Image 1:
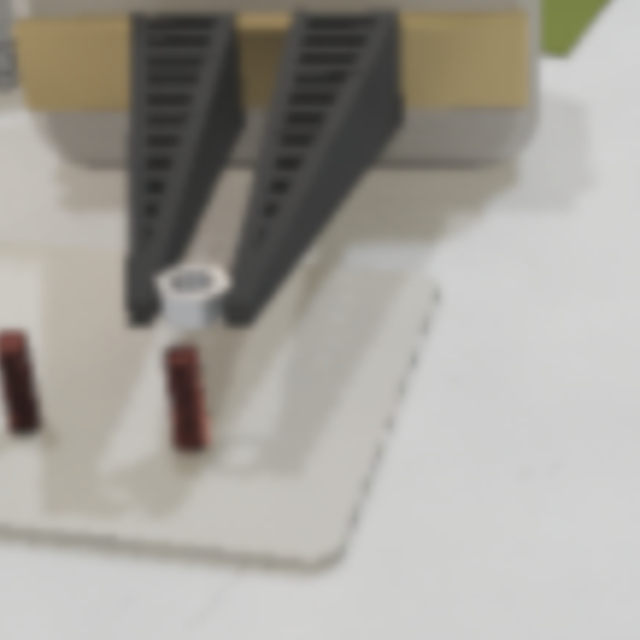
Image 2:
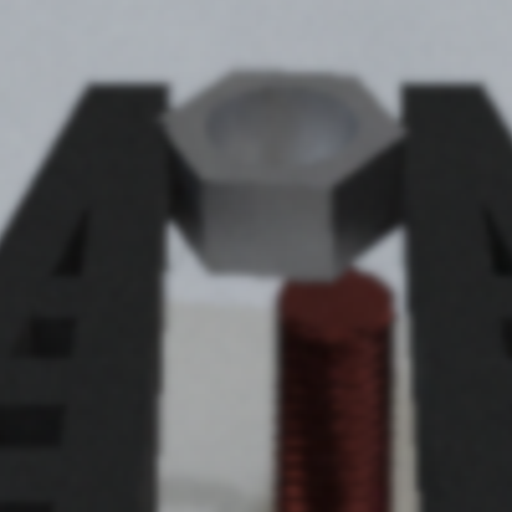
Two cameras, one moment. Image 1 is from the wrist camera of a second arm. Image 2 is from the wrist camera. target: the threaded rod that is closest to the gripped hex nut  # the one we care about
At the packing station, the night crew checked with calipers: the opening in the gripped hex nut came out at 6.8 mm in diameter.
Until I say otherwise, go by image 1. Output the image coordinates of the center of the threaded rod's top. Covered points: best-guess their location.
(180, 352)
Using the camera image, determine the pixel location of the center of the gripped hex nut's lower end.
(195, 312)
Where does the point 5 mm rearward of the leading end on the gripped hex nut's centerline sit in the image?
(192, 282)
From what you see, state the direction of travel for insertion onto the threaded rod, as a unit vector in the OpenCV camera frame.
[0.05, 0.86, 0.51]
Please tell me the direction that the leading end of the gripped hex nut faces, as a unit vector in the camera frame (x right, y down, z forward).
[0.03, 0.86, 0.51]
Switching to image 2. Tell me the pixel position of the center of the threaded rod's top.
(336, 297)
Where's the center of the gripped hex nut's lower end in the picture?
(283, 222)
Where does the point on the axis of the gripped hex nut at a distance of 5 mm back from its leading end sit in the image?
(281, 127)
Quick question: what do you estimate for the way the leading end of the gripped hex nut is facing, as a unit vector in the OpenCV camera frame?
[0.02, 0.87, 0.50]
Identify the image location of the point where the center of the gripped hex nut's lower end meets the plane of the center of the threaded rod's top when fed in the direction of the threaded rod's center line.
(283, 323)
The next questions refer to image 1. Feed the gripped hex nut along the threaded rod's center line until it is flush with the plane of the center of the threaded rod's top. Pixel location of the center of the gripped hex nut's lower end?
(199, 344)
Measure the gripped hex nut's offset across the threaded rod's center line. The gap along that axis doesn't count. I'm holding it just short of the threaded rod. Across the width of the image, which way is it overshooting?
To the right.
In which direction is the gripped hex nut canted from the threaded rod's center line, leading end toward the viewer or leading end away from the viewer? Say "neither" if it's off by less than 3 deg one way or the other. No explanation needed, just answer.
neither
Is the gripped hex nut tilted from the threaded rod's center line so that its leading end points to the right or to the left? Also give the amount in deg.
1 deg left
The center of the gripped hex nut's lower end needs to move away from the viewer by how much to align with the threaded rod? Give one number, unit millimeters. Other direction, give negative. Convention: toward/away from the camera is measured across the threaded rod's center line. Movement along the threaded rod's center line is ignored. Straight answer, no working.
-1.5
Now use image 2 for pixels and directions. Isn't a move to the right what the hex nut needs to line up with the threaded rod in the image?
Yes
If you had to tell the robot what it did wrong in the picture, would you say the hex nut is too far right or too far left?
I'd say it's too far left.
